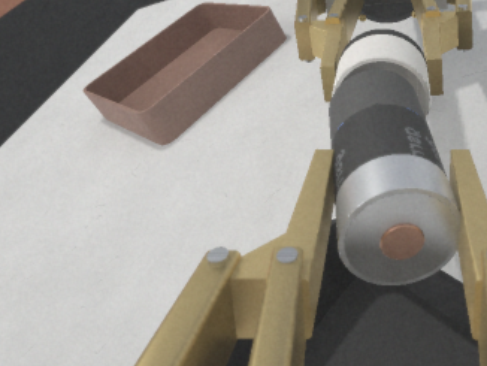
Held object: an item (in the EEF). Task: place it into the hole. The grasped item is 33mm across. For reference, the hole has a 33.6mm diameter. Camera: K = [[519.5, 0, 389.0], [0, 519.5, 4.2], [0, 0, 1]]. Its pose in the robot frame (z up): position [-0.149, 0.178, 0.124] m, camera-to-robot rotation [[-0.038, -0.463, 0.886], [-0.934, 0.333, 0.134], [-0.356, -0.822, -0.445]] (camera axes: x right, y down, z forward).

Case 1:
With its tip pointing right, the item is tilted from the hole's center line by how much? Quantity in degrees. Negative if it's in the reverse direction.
-9

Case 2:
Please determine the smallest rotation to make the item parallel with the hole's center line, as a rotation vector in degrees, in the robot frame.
[-1, 4, -8]

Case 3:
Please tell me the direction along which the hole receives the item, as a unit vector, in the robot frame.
[0.99, 0.00, -0.12]

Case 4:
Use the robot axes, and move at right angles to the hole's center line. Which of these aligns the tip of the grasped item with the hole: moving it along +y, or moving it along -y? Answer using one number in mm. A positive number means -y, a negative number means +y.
2

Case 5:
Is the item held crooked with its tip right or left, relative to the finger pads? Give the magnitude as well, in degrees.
Left, 9°

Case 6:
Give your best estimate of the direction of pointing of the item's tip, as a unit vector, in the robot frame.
[0.99, 0.14, -0.06]
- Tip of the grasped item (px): (374, 108)
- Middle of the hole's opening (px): (381, 101)
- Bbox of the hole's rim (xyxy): [336, 61, 425, 139]
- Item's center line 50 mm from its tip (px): (395, 208)
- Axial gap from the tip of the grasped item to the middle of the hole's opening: 5 mm
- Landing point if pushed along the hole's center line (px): (374, 101)
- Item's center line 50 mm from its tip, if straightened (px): (367, 207)
